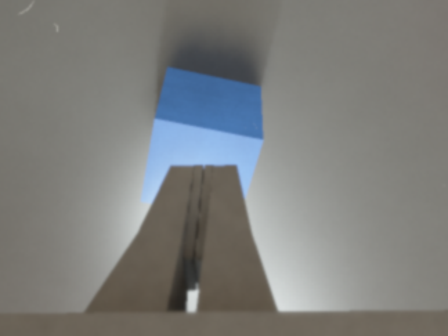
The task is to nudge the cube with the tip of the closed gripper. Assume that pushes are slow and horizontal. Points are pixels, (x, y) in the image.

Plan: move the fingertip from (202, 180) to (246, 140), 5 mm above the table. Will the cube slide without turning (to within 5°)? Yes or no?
No
